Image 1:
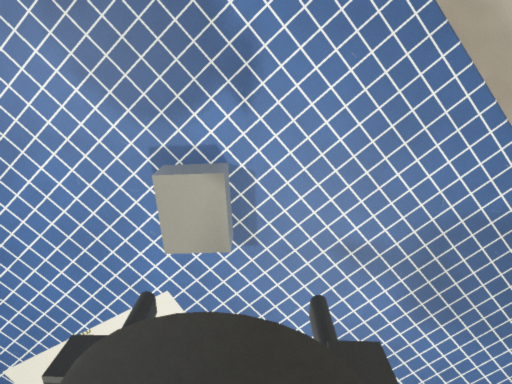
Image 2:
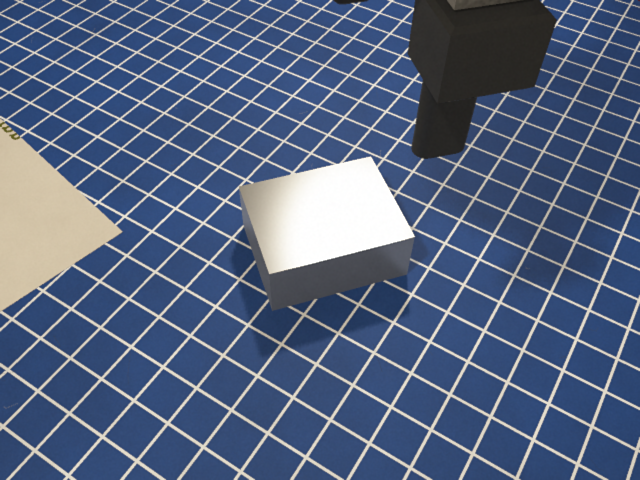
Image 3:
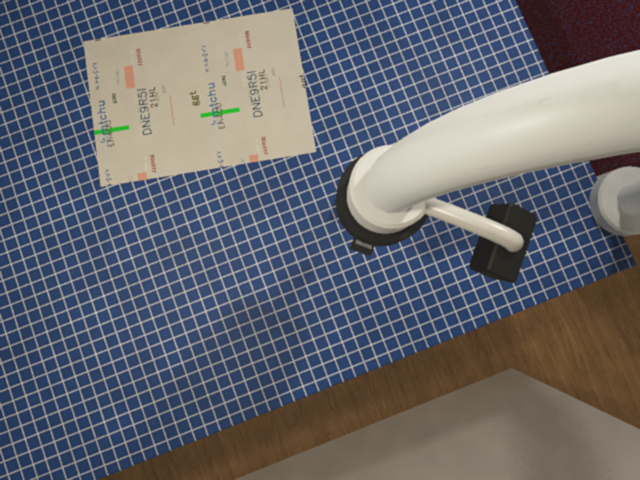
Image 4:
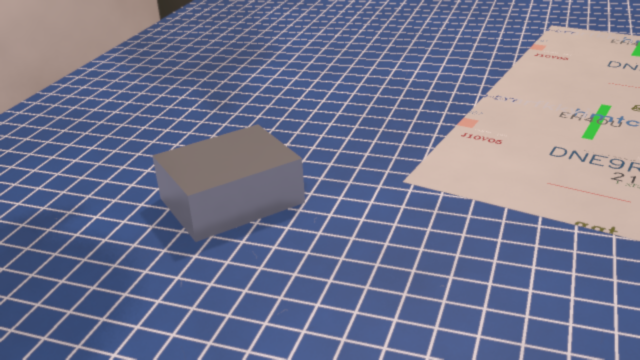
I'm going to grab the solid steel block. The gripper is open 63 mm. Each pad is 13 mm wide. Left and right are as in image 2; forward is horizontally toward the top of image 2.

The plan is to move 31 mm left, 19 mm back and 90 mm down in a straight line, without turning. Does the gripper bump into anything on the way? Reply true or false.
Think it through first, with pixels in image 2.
Path of the gripper's tip: [389, 65] to [284, 302]
Height above the table: 126 mm to 36 mm
Nothing is in the way.
Answer: false
